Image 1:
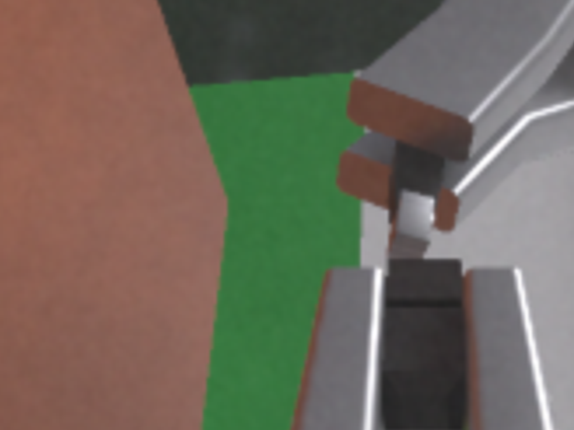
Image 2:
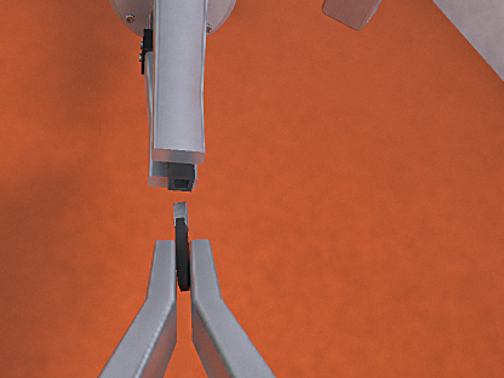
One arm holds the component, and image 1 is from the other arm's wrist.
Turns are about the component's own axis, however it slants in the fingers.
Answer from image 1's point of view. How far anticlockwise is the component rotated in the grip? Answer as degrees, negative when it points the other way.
-9.0

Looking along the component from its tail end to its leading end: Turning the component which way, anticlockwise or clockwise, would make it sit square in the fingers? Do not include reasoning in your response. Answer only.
clockwise

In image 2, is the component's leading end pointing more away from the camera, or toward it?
away
